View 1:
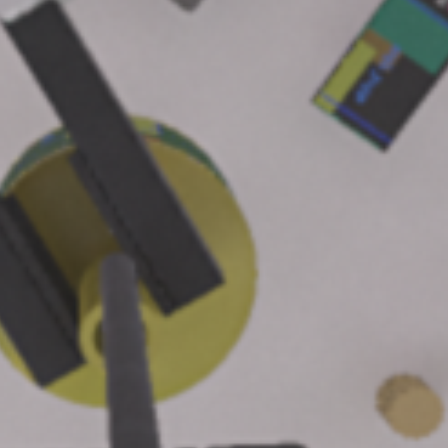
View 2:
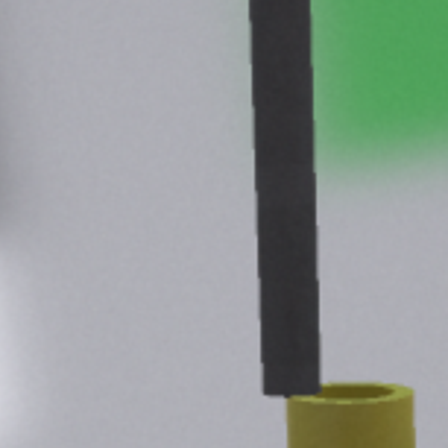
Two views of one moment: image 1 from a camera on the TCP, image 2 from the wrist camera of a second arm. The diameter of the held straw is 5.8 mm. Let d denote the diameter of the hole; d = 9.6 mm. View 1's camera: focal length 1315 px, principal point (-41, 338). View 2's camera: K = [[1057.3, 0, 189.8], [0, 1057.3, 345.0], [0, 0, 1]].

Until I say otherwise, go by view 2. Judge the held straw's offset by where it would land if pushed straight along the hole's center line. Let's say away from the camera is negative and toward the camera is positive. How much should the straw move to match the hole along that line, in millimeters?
-11 mm
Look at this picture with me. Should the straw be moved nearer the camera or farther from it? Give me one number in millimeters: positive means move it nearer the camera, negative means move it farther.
-11 mm
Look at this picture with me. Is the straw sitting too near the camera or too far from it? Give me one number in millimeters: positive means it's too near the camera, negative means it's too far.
+11 mm
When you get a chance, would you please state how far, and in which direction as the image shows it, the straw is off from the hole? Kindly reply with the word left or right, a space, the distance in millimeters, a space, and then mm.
left 6 mm
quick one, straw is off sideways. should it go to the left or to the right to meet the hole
to the right
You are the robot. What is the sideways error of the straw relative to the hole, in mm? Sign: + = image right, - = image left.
-6 mm
